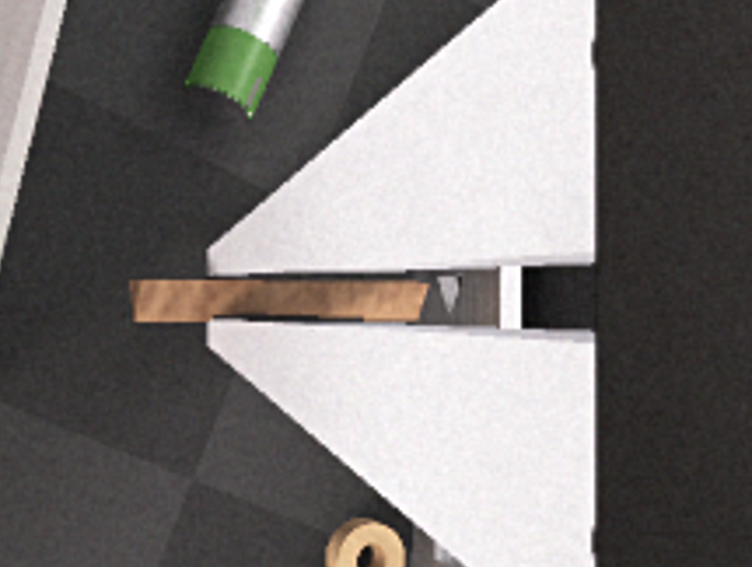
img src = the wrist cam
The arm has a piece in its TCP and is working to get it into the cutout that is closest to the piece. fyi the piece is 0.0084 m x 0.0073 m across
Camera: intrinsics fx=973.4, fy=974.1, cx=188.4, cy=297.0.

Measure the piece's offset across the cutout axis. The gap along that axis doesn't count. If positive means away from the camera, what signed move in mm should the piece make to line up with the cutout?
+2.5 mm

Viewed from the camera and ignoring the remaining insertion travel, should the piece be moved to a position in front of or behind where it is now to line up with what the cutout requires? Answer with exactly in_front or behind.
behind

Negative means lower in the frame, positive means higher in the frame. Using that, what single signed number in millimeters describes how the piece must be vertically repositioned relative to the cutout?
+1.4 mm

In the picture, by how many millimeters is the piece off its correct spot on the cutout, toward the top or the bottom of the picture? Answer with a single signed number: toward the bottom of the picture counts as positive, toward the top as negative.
+1.4 mm
